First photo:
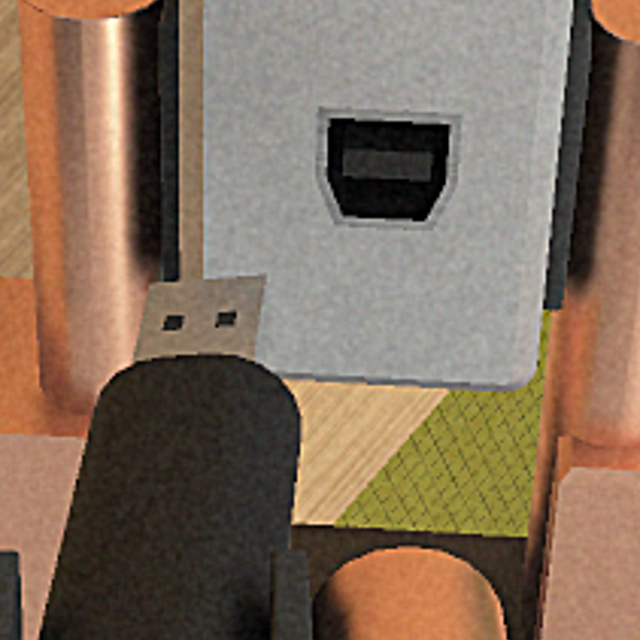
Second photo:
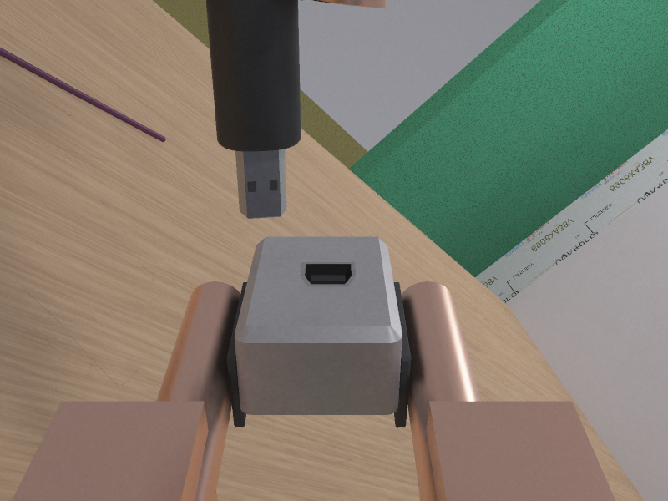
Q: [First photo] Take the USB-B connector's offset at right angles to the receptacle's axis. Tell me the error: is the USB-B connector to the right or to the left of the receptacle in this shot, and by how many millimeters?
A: To the left, 10.6 millimeters
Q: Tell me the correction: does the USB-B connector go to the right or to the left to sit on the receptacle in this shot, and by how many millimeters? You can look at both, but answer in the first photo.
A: To the right, 10.6 millimeters
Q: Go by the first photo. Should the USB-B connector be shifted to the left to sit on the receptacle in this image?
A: No
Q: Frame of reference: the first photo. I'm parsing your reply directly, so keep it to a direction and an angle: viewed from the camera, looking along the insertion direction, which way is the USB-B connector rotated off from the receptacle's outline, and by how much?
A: counterclockwise 9°
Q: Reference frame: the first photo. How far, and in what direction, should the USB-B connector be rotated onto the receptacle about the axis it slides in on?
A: 9 degrees clockwise
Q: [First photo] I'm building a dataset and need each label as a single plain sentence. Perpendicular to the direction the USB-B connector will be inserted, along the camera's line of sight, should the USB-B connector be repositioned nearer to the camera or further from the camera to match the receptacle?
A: It should be repositioned nearer to the camera.
